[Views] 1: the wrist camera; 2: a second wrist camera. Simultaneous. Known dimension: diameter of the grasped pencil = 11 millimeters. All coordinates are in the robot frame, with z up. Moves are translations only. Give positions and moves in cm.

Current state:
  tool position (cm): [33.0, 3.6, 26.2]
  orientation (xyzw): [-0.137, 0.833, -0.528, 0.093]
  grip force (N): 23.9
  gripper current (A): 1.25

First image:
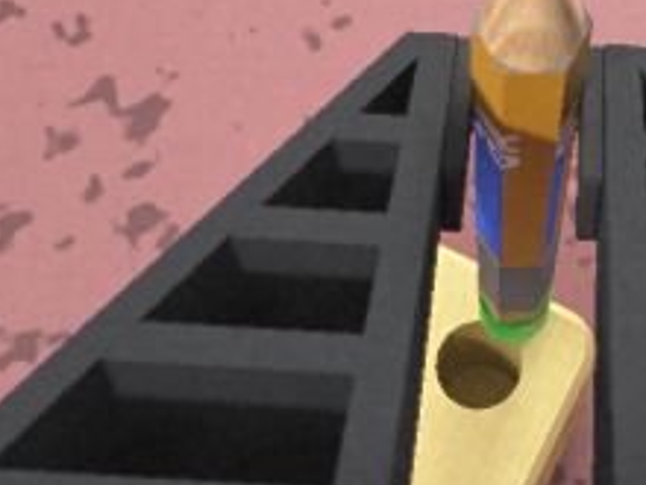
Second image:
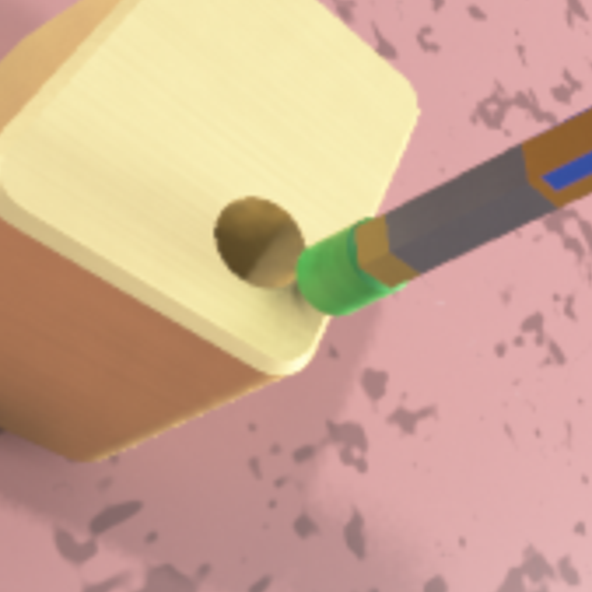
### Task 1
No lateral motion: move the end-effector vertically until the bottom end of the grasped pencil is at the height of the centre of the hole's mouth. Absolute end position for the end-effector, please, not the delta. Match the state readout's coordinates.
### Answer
[33.0, 3.6, 26.0]
